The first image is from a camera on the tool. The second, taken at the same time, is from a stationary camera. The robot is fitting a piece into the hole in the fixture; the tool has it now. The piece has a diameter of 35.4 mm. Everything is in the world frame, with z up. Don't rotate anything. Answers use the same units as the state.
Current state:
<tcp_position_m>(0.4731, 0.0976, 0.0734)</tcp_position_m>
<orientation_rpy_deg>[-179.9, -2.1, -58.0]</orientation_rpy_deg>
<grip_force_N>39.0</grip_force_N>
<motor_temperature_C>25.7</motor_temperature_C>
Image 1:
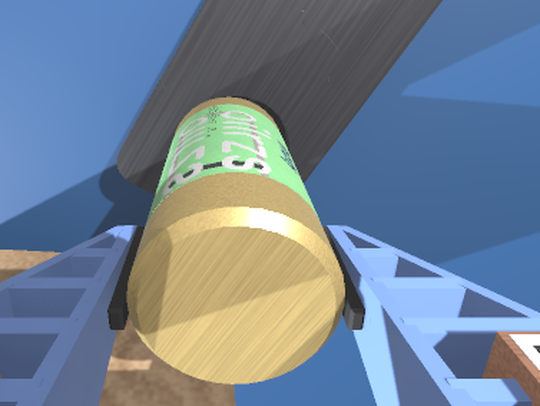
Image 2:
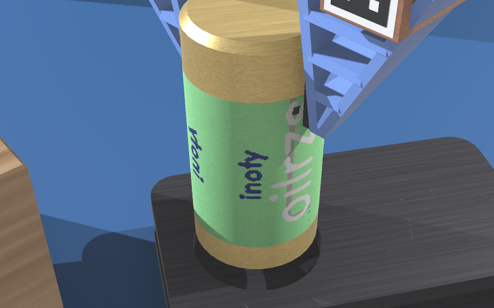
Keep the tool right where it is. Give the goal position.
(0.4731, 0.0976, 0.0734)
